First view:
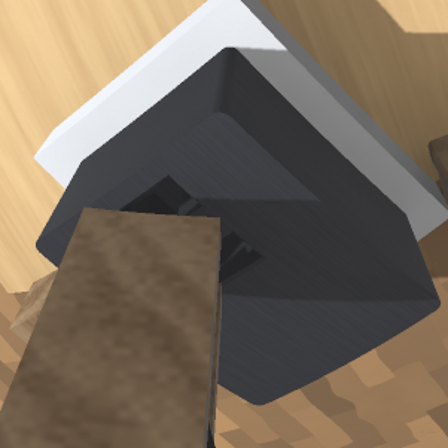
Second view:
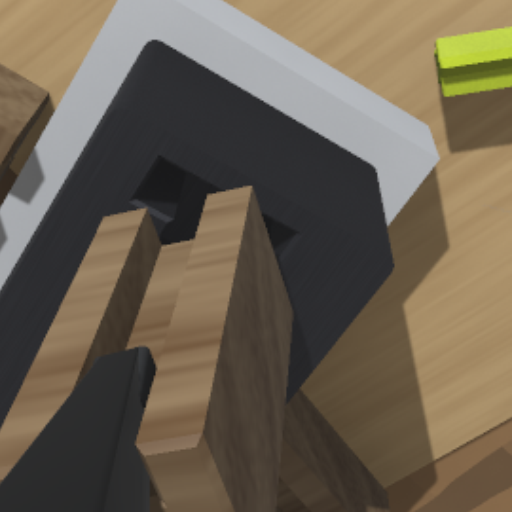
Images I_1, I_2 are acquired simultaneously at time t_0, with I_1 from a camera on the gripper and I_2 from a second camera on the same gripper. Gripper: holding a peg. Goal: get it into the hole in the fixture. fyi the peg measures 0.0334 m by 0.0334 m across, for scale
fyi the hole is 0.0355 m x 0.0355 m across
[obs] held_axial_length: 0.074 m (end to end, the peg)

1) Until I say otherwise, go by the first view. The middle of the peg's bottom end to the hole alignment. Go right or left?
right
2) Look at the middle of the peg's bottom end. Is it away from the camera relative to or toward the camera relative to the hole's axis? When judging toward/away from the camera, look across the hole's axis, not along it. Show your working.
The first view: tip at [156, 258], hole at [169, 252]
The second view: tip at [201, 262], hole at [190, 255]
Let g be the gap along the axis, d the offset away from the first view's camera, and s the offset to the right in the first view
s ≈ -3.1 mm
In the first view it looks 2.6 mm out along the axis: 0.65 g + 0.76 d + 0.01 s = 2.6
In the second view it looks 2.6 mm across the axis (right is positive): -0.96 d + 0.27 s = 2.6
Solving: g = 8.2 mm, d = -3.6 mm
So: toward
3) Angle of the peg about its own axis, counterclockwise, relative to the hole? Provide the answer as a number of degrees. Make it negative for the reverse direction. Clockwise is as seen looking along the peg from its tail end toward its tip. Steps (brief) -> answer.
Across its tip, its midline runs from [97, 252] to [216, 261]
Matched to the hole, that would run from [116, 281] to [199, 232]
So it's rolled about 43° clockwise
So: -43
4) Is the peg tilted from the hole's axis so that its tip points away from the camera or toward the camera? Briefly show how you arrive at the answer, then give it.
If it were straight, the peg would be seen about 42° from end-on
It's seen about 44° from end-on
Its tail end leans 44 - 42 = 2° away from the camera, so its tip points toward the camera
So: toward
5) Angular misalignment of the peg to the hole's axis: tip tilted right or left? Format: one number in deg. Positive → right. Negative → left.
-1
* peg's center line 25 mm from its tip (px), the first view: [141, 328]
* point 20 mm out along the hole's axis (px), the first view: [159, 300]
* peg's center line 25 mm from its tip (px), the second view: [182, 333]
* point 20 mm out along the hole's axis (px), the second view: [180, 305]
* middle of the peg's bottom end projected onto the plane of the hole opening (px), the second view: [205, 243]
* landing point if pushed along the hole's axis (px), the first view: [160, 240]
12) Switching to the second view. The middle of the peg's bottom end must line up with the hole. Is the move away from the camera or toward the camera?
away
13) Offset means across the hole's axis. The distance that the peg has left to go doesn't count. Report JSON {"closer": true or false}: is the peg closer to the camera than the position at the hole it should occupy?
{"closer": true}
